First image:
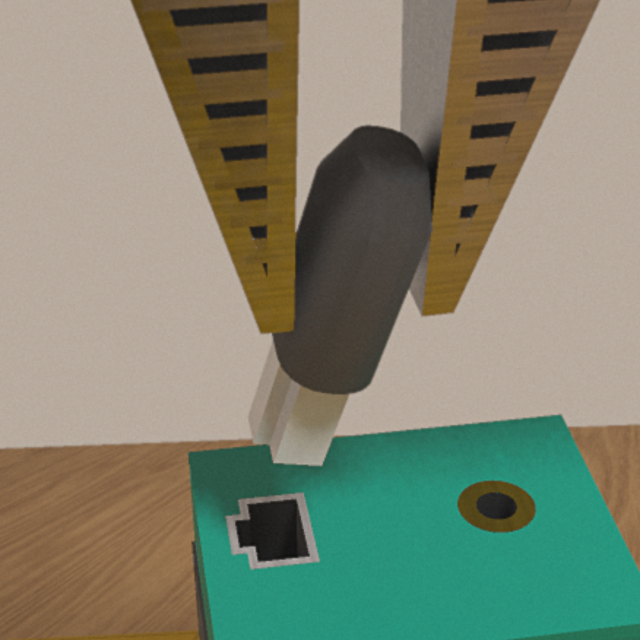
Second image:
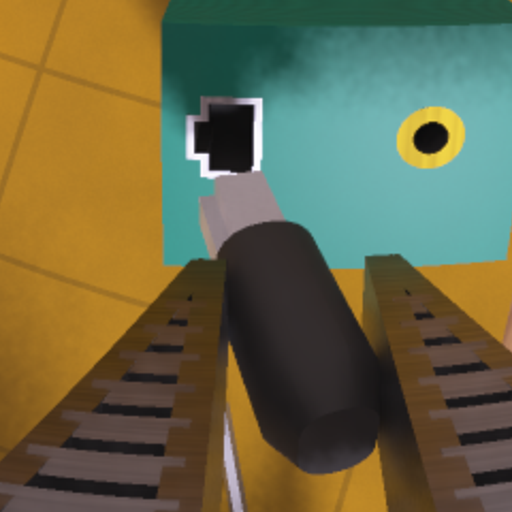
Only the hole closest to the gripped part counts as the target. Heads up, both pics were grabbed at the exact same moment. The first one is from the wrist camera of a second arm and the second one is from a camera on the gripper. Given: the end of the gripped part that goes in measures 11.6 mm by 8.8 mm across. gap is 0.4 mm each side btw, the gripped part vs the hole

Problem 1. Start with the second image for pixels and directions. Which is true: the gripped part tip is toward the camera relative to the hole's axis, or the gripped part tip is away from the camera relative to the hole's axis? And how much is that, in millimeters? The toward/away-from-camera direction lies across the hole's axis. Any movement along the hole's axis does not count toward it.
Away, 1.8 mm

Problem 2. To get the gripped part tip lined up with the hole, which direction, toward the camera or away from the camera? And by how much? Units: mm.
Toward, 1.8 mm

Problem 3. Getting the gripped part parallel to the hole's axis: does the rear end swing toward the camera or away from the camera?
Toward

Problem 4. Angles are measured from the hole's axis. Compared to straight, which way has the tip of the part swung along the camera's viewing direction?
Toward the camera

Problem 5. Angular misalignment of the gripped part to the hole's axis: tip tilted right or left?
Left

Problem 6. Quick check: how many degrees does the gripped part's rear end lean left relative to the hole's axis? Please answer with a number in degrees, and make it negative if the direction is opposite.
-14.6

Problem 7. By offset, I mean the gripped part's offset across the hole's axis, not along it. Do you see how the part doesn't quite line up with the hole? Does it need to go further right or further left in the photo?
It needs to go further left.

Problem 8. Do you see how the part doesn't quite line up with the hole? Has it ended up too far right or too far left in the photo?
It's ended up too far right.

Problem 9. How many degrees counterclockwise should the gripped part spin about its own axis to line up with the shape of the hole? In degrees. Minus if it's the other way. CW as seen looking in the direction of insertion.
-1.9

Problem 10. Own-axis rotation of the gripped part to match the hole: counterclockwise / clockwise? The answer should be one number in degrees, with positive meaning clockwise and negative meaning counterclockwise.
+1.9
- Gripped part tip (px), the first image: [289, 434]
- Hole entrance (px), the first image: [277, 529]
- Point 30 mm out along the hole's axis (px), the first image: [274, 358]
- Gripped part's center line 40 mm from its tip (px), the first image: [379, 183]
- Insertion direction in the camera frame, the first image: [0.00, 0.76, 0.65]
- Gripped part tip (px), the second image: [237, 205]
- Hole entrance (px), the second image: [230, 138]
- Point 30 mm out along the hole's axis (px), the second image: [222, 234]
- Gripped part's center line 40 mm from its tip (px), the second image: [326, 415]
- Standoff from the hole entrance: 18.8 mm
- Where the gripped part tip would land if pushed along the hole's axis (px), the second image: [241, 149]
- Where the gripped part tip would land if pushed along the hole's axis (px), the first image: [291, 537]
